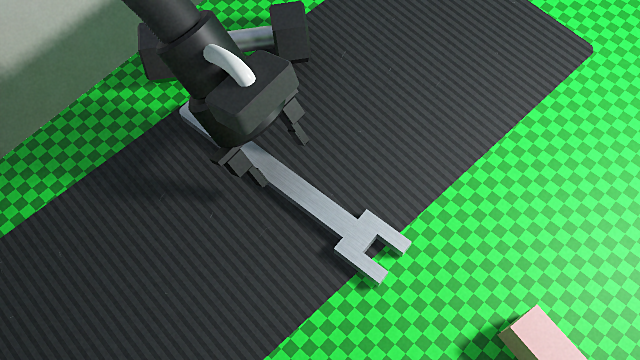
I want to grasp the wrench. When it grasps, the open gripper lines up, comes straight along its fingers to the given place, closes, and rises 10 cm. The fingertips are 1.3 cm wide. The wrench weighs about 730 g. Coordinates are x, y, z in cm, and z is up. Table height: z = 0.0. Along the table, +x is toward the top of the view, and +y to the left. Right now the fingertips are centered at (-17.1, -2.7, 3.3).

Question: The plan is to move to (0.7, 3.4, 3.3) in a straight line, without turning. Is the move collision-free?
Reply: No.
